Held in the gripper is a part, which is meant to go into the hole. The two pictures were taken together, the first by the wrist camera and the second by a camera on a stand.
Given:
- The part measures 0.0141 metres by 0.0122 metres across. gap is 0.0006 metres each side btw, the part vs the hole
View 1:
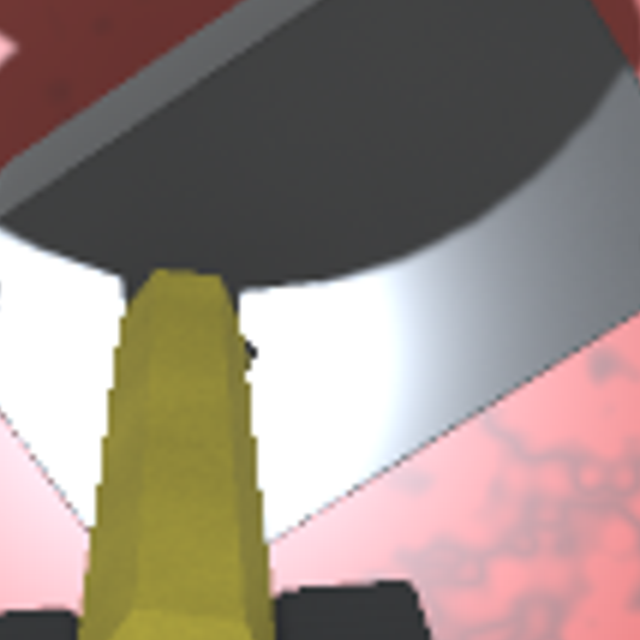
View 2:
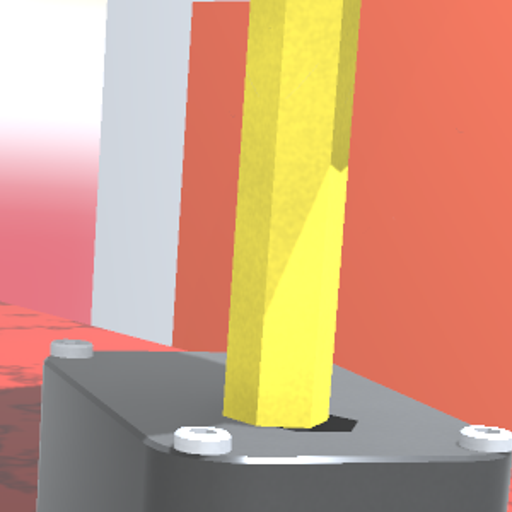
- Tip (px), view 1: (181, 326)
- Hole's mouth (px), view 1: (189, 358)
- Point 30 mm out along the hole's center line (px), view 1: (190, 446)
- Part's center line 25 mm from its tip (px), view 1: (180, 393)
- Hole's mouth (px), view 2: (304, 420)
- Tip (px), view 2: (275, 417)
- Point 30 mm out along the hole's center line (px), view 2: (322, 192)
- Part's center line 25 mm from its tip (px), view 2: (289, 228)
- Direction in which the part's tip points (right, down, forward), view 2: [-0.07, 0.98, 0.19]
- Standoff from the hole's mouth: 0.1 mm
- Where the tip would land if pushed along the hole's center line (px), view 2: (275, 418)
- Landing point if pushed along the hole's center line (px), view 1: (181, 325)
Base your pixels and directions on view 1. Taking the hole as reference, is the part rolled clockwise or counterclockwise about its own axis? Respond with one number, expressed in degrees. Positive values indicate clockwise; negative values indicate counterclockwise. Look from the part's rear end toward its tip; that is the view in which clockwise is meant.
+11
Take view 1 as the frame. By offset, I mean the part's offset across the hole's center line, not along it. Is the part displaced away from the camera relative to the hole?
No
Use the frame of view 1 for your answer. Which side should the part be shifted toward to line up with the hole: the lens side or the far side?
the far side
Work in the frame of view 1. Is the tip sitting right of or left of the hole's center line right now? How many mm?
0.9 mm left
